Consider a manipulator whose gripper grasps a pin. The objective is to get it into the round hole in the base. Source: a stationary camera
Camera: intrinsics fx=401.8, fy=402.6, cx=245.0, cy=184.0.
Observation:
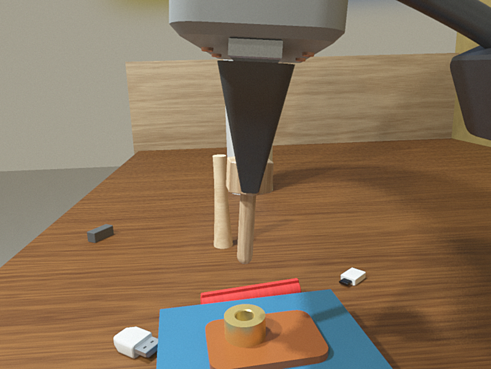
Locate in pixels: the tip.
(244, 263)
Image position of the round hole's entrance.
(244, 315)
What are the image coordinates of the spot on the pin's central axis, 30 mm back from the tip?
(247, 207)
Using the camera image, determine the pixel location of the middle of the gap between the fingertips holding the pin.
(250, 185)
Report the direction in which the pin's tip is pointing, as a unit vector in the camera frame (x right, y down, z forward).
[-0.05, 0.97, 0.24]
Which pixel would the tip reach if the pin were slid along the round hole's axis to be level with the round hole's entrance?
(246, 315)
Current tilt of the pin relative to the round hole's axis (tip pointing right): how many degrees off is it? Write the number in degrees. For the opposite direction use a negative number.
-5
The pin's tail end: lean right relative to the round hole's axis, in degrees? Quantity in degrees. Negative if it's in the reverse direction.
5
